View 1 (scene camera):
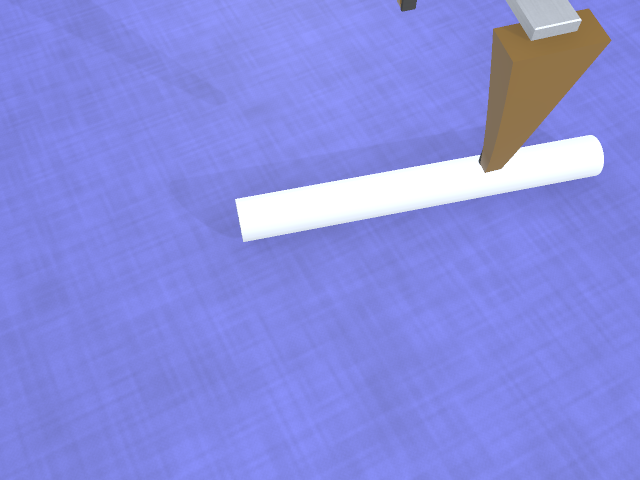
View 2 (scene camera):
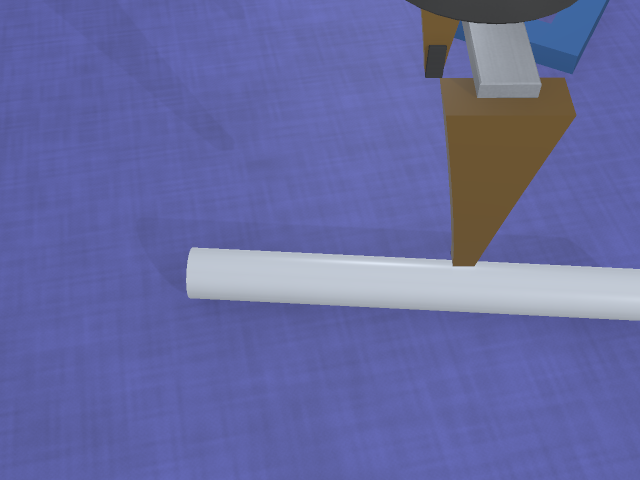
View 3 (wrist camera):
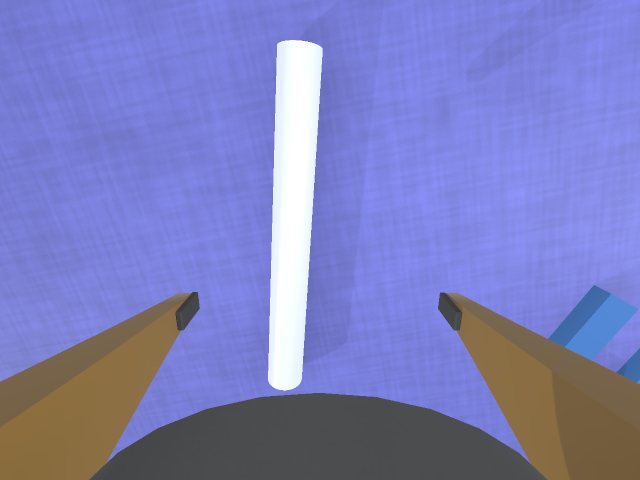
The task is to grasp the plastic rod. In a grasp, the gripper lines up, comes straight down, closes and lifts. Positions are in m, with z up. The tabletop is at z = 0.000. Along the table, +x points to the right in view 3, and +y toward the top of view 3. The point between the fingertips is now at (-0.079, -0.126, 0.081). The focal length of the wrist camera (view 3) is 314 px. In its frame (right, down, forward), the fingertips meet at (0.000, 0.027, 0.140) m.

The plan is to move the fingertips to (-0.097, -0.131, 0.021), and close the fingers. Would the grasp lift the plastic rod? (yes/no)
no

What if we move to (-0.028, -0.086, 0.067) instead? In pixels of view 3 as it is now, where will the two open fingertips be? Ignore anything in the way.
(313, 205) and (547, 206)

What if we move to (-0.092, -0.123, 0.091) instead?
(157, 305) and (415, 305)

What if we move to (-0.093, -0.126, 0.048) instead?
(195, 272) and (391, 272)
